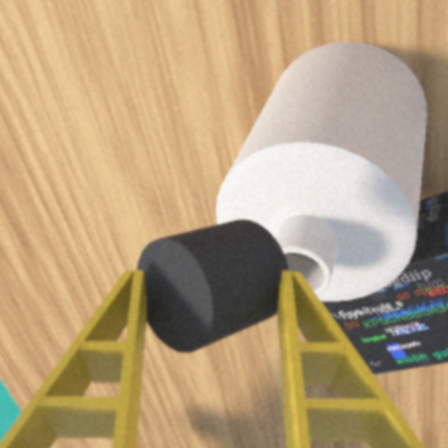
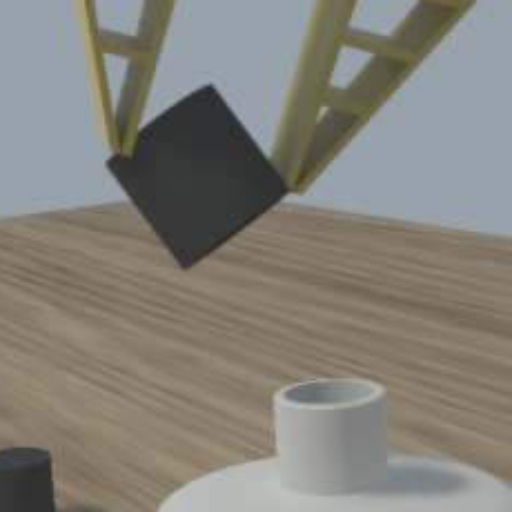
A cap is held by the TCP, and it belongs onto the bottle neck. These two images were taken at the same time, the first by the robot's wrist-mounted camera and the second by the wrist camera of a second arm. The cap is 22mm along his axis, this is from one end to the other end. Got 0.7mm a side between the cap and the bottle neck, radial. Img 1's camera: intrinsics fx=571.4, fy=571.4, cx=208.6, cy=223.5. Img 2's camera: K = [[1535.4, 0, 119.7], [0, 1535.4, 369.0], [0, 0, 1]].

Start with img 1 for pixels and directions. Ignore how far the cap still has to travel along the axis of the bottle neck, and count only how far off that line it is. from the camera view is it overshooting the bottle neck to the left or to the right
to the left

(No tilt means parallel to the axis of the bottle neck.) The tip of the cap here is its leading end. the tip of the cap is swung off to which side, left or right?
right

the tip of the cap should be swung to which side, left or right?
left

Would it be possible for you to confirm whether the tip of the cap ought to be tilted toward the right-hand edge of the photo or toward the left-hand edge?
It ought to be tilted toward the left-hand edge.

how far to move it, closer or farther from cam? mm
farther, 19 mm

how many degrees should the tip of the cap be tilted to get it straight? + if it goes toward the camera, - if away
+15°

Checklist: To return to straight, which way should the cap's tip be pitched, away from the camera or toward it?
The tip should be pitched 15° toward the camera.

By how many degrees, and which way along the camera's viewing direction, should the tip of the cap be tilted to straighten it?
15° toward the camera
